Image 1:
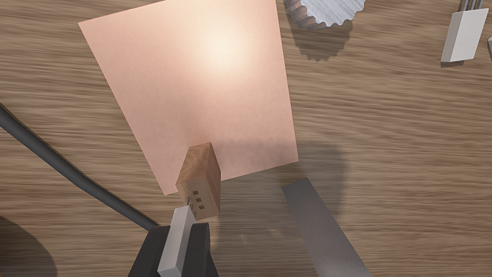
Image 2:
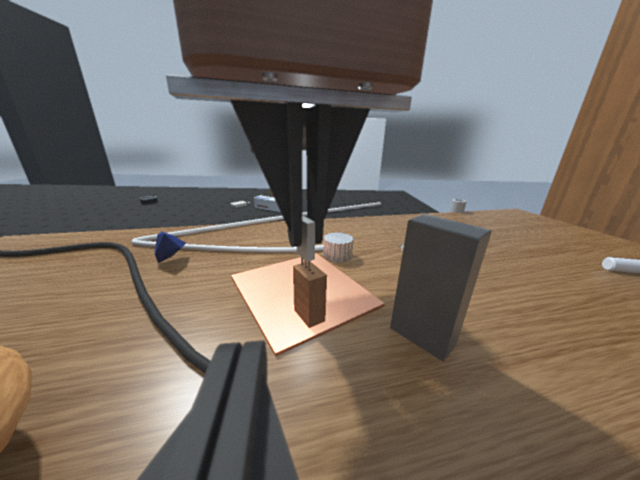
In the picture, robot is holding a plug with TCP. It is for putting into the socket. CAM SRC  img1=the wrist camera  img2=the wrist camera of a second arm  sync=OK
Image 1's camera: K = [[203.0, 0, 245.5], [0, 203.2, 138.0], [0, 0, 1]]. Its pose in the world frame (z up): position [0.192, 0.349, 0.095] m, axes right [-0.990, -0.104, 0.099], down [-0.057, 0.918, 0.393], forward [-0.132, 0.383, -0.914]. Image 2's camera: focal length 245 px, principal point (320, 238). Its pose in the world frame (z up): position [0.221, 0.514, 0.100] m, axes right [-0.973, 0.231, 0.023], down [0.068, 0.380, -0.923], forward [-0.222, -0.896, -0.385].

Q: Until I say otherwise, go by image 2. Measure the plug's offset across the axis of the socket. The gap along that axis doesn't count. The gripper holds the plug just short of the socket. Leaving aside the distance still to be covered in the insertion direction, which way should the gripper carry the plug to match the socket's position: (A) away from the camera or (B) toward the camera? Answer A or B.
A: A
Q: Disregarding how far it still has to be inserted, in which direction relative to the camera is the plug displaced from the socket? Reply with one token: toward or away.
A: toward
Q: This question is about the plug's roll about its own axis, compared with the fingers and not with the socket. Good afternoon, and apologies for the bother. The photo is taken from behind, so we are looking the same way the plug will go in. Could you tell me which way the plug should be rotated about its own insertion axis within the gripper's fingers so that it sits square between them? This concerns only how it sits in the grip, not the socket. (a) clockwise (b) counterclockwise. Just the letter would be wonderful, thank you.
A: a
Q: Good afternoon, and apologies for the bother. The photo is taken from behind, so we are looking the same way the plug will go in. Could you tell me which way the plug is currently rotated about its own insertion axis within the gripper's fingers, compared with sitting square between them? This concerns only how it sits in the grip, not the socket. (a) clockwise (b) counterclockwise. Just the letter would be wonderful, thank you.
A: b
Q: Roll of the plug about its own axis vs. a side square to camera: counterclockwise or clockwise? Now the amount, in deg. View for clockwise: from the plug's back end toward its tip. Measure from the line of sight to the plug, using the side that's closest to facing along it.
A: Hard to tell from this view: somewhere between 10° counterclockwise and 41° counterclockwise. I'd look again from closer, or from another side.
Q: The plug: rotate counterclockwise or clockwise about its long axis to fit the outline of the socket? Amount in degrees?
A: 0°
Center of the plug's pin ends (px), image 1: (191, 205)
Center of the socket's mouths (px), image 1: (198, 200)
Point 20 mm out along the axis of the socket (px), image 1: (190, 248)
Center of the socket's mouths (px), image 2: (309, 270)
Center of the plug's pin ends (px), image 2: (305, 267)
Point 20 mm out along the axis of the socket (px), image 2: (309, 235)
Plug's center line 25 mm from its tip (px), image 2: (305, 223)
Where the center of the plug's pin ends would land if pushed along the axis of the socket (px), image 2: (305, 271)
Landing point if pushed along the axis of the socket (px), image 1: (192, 201)
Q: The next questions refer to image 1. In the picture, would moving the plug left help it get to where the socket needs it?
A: No
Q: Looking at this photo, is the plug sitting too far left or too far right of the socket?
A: It's sitting too far left.
